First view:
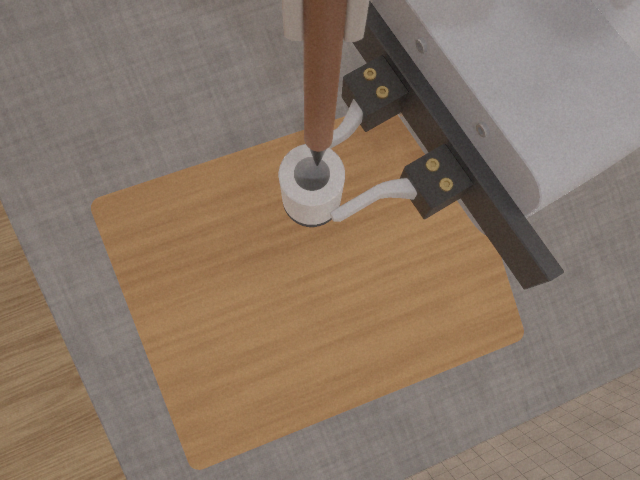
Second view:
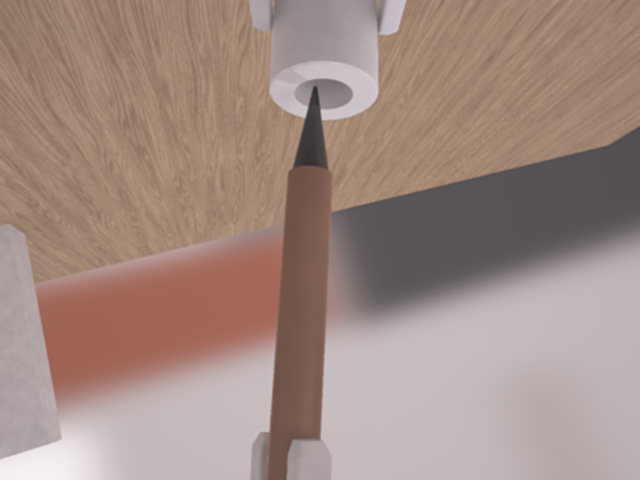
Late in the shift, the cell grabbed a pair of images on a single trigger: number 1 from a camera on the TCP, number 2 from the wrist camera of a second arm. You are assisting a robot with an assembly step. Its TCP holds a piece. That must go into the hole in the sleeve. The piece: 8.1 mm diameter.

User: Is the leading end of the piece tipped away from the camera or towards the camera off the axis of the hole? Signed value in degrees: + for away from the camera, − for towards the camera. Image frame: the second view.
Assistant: 1
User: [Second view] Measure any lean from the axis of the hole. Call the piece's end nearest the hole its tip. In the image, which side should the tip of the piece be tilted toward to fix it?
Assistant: Left
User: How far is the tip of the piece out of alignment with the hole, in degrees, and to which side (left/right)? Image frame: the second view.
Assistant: 2 degrees, right
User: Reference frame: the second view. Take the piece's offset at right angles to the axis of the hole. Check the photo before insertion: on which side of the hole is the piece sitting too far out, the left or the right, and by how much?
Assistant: The left, 1.6 mm
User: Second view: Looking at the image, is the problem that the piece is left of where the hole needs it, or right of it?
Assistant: It's left of it.
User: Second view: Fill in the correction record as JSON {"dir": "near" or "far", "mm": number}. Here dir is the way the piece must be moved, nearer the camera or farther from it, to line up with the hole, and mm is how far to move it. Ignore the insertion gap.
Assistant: {"dir": "far", "mm": 2.9}
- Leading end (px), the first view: (317,164)
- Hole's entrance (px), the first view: (311,173)
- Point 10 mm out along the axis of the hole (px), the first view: (312,161)
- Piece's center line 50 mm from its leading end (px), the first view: (321,71)
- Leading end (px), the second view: (315,87)
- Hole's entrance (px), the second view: (323,94)
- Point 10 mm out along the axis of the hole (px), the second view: (322,142)
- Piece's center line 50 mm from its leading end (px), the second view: (299,358)
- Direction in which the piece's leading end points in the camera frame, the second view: [0.05, -0.96, 0.28]
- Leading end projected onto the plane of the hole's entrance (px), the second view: (315,86)
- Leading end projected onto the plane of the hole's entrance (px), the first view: (317,165)
